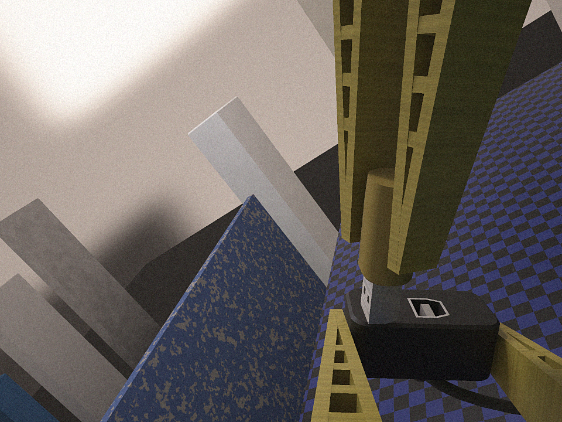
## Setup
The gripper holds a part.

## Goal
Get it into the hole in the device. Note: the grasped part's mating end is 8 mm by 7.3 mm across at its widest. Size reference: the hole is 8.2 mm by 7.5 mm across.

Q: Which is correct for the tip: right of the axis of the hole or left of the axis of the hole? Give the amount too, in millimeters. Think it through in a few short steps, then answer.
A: Tip at (379, 314), hole at (428, 307)
Gap along the axis ≈ 2.8 mm
Pushed straight in, it lands at (378, 323)
Its miss has a component of 48.1 px left
Scale that way ≈ 4.13 px/mm
Offset = 48.1 / 4.13 = 11.6 mm
Answer: Left, 11.6 mm
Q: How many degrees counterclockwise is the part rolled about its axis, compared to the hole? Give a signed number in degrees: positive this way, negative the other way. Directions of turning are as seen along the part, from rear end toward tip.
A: 5
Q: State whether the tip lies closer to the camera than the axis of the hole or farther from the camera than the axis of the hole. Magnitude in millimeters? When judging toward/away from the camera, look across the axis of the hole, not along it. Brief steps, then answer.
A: Tip at (379, 314), hole at (428, 307)
Gap along the axis ≈ 2.8 mm
Pushed straight in, it lands at (378, 323)
Its miss has a component of 24.7 px closer to the camera
Scale that way ≈ 2.07 px/mm
Offset = 24.7 / 2.07 = 11.9 mm
Answer: Closer, 11.9 mm
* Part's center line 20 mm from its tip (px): (388, 240)
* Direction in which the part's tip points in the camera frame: [-0.01, 0.92, 0.40]
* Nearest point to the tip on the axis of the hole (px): (429, 298)
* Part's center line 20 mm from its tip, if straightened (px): (386, 237)
